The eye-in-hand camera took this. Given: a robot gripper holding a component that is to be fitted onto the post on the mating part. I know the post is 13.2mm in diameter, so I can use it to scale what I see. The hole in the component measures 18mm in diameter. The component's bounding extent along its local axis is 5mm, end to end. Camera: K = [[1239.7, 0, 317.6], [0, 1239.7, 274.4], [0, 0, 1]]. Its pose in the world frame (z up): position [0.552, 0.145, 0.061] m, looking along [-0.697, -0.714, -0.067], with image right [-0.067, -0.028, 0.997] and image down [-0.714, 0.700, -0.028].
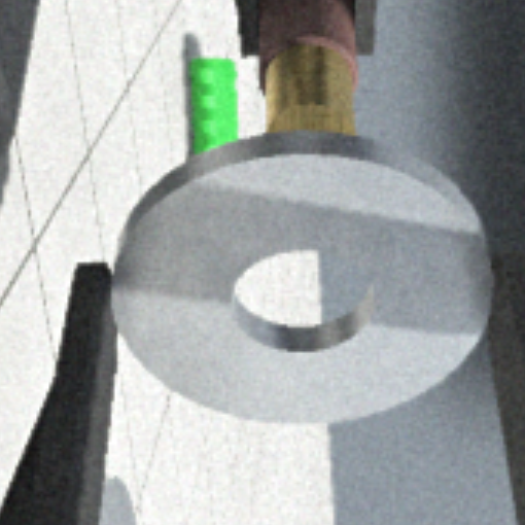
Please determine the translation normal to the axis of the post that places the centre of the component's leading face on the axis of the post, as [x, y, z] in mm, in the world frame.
[0.0, -0.1, 1.7]
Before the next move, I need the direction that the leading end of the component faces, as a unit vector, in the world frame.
[0.00, -1.00, -0.06]
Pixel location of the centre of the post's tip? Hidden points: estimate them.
[310, 141]
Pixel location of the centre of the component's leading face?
[302, 277]
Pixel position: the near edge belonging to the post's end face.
[309, 104]
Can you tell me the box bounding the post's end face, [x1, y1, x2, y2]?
[265, 104, 356, 176]
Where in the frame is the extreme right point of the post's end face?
[356, 139]
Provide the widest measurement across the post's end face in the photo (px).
91 px
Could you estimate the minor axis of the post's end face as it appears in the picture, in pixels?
72 px
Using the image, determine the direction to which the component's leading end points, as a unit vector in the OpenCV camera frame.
[-0.03, -0.70, 0.72]
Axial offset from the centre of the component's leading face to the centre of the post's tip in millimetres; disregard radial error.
27.9 mm
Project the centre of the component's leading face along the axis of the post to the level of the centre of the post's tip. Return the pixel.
[298, 142]
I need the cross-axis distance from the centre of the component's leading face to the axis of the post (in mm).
1.7 mm
